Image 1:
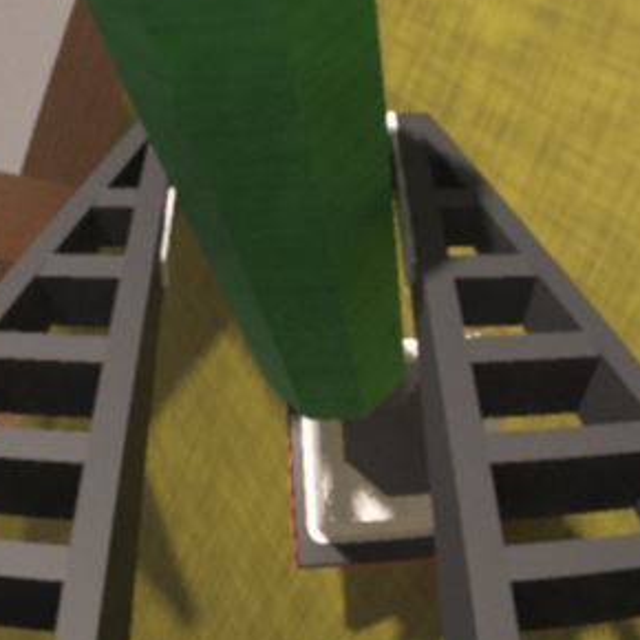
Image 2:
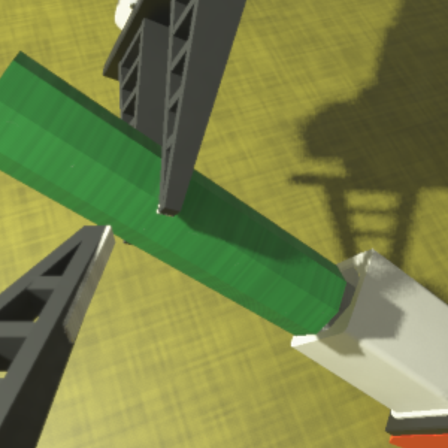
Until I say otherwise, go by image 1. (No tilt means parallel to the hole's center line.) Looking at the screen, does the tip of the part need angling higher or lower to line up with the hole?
Higher
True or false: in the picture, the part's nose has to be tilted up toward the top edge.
True
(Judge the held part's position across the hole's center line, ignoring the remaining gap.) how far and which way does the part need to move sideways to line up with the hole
16 mm right
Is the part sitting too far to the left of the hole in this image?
Yes
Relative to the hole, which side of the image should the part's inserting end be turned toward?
Left
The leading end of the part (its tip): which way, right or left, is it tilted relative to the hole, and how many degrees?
Right, 8°
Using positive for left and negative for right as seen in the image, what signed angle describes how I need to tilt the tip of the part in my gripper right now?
8°
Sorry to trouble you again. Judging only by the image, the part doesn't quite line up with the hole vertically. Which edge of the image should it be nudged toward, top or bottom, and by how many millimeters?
Bottom, 12 mm
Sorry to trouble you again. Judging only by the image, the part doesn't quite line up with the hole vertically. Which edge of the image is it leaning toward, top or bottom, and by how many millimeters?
Top, 12 mm
